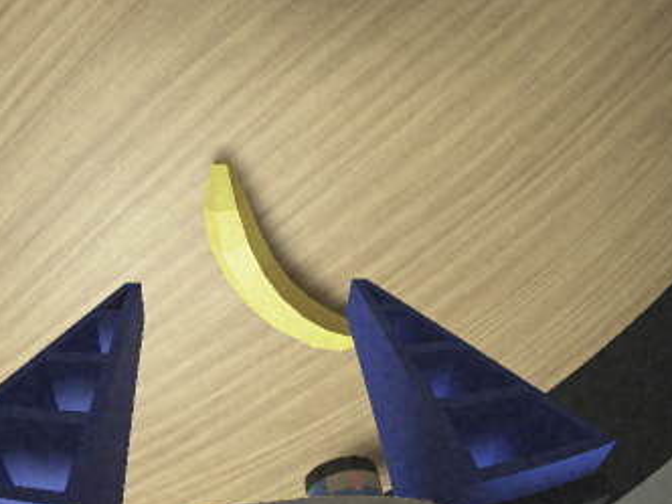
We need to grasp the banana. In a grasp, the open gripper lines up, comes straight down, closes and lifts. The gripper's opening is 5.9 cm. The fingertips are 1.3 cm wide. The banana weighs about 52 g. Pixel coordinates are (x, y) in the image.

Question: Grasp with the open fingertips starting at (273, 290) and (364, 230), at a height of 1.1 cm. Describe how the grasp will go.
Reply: A finger hits the banana on the way in.
